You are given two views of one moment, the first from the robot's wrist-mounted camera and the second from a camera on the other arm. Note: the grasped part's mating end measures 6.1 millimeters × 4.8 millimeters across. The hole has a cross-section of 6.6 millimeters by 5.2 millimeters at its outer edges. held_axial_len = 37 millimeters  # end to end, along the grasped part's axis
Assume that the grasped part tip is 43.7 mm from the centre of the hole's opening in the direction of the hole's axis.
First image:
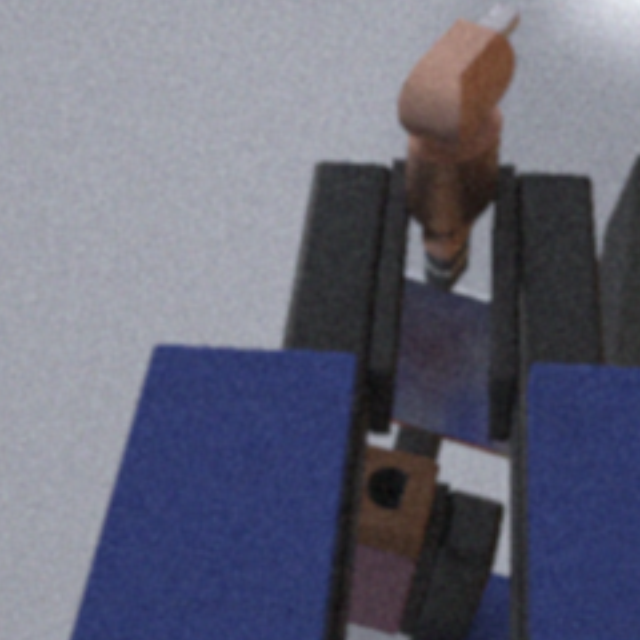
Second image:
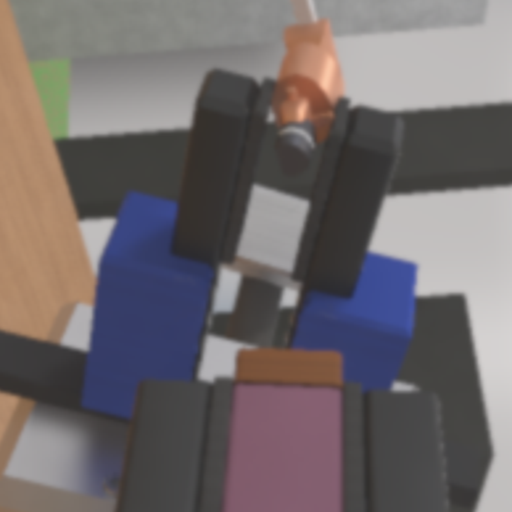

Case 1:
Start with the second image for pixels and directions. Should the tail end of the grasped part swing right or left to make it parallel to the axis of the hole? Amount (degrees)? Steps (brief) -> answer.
Tip at [289, 160]
30 mm back along its center line: [313, 65]
If it were straight, that would be at [294, 64]
The difference has a component of 19.2 px right
At about 5.85 px/mm, that's 19.2 / 5.85 = 3.3 mm
Its tail end leans asin(3.3 / 30) = 6° that way, so its tip points left
So: left, 6°

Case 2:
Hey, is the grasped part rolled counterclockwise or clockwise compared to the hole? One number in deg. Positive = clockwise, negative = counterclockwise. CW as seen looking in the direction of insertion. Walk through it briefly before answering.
Across its tip, its midline runs from [274, 162] to [304, 157]
Matched to the hole, that would run from [273, 158] to [305, 161]
So it's rolled about 17° clockwise
So: 17

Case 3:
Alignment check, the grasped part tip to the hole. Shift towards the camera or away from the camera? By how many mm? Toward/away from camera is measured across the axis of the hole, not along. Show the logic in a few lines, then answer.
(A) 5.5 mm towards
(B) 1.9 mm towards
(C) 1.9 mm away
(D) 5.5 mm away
Tip at [289, 160], hole at [287, 385]
Gap along the axis ≈ 43.7 mm
Pushed straight in, it lands at [279, 353]
Its miss has a component of 32.1 px towards the camera
Scale that way ≈ 5.82 px/mm
Offset = 32.1 / 5.82 = 5.5 mm
So: D

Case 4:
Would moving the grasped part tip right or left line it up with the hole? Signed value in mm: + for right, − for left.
1.3

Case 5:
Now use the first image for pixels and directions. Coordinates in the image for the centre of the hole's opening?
[390, 487]

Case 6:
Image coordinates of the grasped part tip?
[447, 275]

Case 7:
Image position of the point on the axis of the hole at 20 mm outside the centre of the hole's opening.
[405, 413]

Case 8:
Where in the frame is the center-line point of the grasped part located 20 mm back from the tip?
[453, 161]

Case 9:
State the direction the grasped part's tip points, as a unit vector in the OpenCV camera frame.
[-0.05, 0.75, 0.67]

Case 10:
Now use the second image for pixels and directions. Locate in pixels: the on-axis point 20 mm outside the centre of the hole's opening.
[292, 287]

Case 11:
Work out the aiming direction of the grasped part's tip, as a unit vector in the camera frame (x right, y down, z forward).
[-0.15, 0.66, -0.73]

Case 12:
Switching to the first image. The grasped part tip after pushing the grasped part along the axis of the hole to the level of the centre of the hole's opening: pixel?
[406, 458]
